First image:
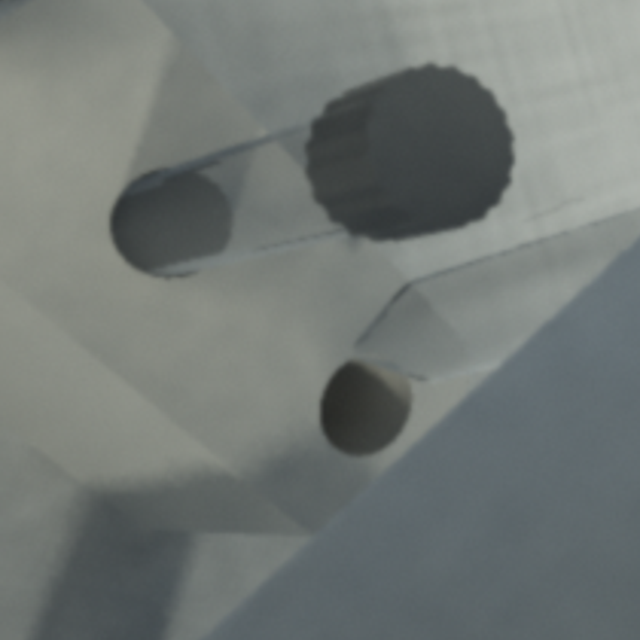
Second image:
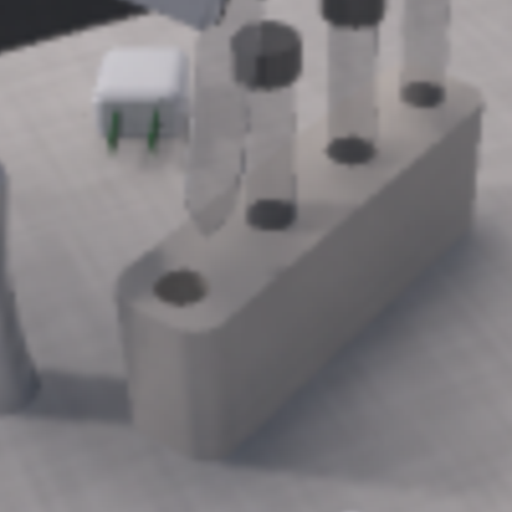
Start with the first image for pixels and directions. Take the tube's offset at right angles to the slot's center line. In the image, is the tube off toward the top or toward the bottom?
Top
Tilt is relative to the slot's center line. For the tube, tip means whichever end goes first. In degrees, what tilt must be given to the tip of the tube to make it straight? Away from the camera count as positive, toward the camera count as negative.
+7°
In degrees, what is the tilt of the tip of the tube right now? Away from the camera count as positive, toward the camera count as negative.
-7°
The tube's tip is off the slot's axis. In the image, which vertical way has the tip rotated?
Down
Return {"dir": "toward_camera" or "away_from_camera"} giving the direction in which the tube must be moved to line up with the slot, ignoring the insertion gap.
{"dir": "away_from_camera"}
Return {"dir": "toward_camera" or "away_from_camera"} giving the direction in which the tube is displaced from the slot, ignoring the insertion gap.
{"dir": "toward_camera"}
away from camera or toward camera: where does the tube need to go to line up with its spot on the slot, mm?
away from camera, 7.0 mm
